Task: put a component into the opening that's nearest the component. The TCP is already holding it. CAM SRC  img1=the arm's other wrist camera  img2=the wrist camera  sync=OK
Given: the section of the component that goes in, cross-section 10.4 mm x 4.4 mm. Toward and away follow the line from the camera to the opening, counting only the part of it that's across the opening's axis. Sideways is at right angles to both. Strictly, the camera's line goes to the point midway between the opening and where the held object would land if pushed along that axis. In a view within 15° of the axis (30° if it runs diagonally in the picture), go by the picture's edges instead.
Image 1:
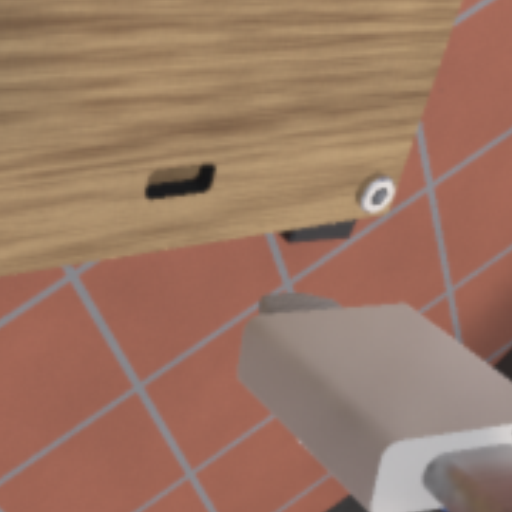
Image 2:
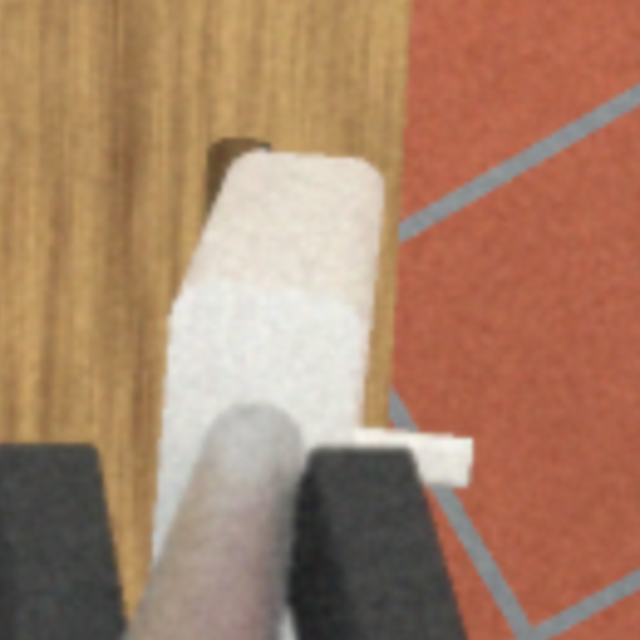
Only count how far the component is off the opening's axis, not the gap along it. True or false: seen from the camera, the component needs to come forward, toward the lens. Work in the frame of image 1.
False
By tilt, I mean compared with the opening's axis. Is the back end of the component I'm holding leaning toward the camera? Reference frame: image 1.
Yes.
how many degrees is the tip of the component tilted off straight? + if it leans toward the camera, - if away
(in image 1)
-15°
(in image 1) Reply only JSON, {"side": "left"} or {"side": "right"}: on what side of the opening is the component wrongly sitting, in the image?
{"side": "left"}
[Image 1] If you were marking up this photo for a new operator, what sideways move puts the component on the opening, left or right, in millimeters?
Right, 1.1 mm
